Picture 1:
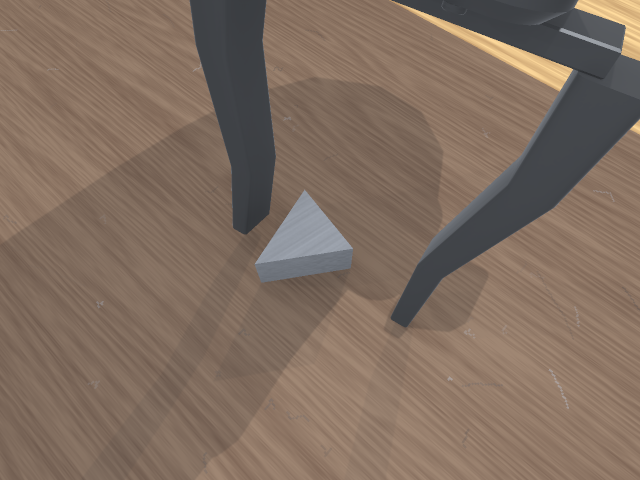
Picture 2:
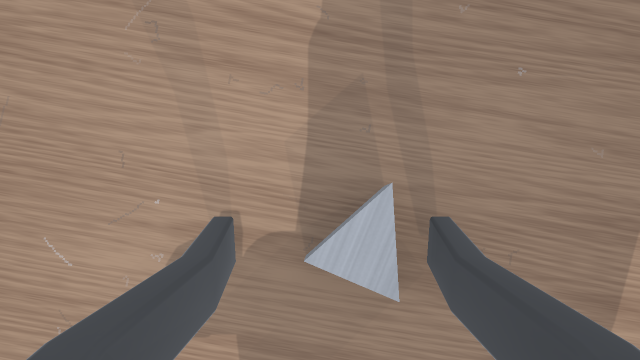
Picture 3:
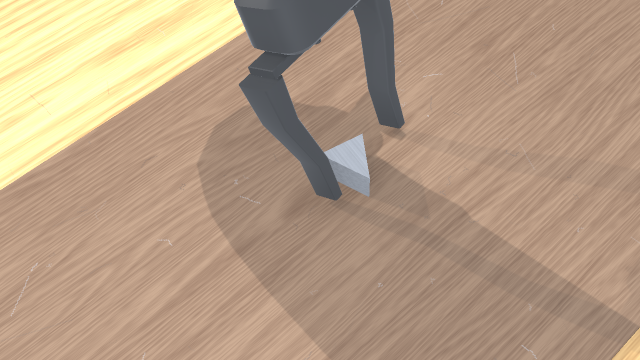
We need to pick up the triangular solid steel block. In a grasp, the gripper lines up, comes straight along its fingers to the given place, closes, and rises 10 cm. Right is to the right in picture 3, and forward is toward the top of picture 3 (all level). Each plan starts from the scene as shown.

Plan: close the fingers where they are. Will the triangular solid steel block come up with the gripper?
Yes.

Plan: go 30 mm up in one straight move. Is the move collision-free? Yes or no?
Yes

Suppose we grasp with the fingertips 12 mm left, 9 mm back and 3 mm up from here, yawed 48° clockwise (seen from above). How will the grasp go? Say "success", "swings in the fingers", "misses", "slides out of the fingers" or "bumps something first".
success

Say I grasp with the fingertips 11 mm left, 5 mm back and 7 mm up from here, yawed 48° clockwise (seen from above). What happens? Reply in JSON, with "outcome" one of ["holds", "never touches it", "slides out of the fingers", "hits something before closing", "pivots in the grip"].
{"outcome": "holds"}

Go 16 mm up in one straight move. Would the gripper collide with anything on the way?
No.

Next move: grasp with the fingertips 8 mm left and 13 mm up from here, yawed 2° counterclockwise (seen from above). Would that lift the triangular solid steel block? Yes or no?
No

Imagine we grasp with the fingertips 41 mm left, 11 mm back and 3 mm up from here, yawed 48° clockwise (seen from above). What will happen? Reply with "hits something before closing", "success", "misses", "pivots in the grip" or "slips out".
hits something before closing

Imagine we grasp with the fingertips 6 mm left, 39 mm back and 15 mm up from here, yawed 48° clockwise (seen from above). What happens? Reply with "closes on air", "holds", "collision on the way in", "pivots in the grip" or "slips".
closes on air

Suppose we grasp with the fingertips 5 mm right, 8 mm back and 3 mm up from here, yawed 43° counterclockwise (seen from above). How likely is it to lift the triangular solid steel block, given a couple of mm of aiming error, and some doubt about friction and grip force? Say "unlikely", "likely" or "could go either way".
likely

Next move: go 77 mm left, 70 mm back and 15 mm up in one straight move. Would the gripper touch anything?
Yes.

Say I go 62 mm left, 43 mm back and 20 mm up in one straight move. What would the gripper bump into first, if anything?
The triangular solid steel block

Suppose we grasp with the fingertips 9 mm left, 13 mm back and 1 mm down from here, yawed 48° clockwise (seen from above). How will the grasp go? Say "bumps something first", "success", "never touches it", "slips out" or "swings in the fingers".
success

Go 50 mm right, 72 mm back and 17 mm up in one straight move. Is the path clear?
Yes.
